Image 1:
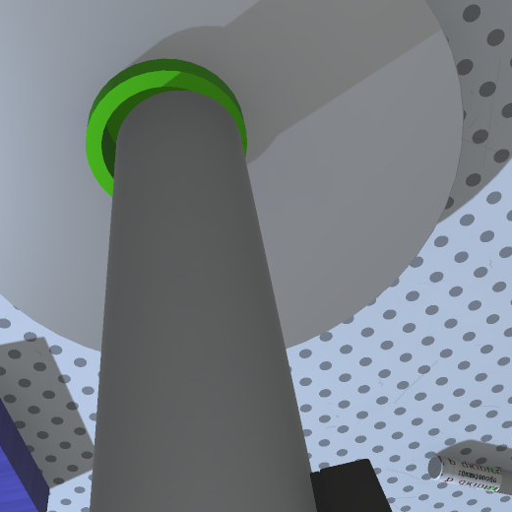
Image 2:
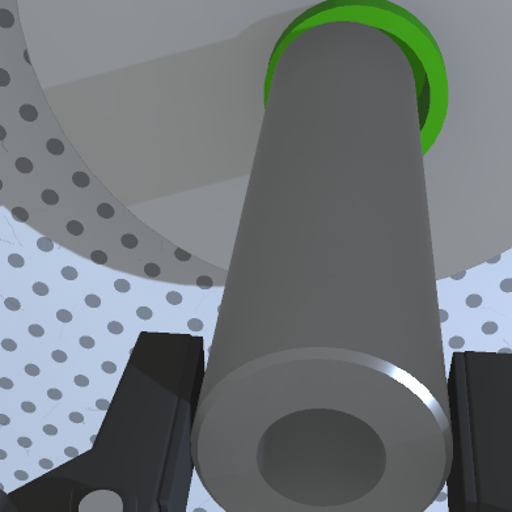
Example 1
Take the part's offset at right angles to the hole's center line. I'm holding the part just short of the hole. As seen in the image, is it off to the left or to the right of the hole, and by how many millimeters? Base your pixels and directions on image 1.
To the right, 3.2 mm
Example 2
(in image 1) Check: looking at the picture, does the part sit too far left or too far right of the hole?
Too far right
